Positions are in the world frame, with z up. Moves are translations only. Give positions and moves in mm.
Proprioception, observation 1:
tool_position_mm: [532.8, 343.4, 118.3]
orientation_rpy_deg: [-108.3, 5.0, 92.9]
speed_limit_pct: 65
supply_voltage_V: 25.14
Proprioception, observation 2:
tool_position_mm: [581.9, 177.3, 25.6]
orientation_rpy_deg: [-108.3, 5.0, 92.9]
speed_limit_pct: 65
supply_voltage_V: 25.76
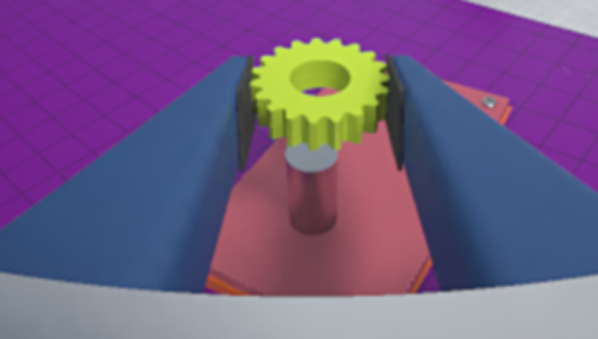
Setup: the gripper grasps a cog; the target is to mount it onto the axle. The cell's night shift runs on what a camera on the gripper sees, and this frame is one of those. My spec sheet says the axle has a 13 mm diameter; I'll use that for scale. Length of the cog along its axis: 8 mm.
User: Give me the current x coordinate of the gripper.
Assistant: 581.9 mm
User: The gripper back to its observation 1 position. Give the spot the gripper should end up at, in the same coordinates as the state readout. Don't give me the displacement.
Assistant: [532.8, 343.4, 118.3]
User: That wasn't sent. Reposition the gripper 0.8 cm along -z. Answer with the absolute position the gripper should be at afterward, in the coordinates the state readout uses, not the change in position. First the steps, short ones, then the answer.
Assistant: Now at [581.9, 177.3, 25.6]
Move by [0.0, 0.0, -8.0]
x: 581.9 + 0.0 = 581.9
y: 177.3 + 0.0 = 177.3
z: 25.6 - 8.0 = 17.6
Final answer: [581.9, 177.3, 17.6]
